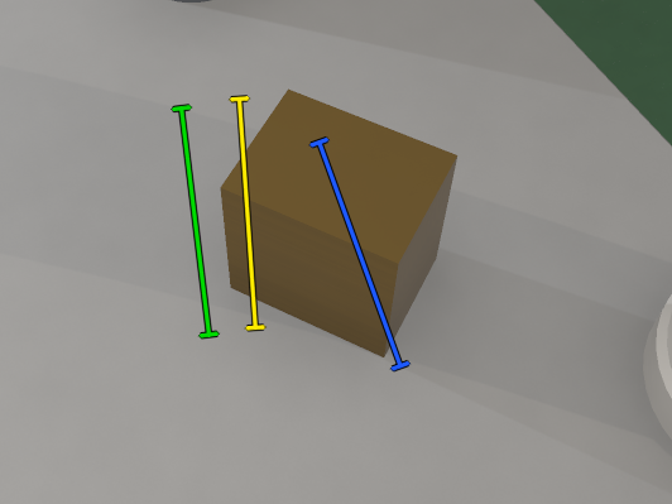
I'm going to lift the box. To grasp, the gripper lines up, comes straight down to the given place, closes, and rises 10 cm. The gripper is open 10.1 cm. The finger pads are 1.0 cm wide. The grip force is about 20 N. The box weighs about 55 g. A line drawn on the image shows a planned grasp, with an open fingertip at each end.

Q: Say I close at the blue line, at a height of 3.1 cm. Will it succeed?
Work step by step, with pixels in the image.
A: Open fingertips: [319, 142] and [400, 365]
Way in: clear.
The fingers overlap it by 3.6 cm from their tips.
Width at the pads: 7.1 cm
Once gripped, the pads press on it about 10° from head-on.
Weight: about 55 g
Center of mass: [337, 225], 0.7 cm horizontally from the middle of where it's gripped
The pads can hold that.
Answer: Yes
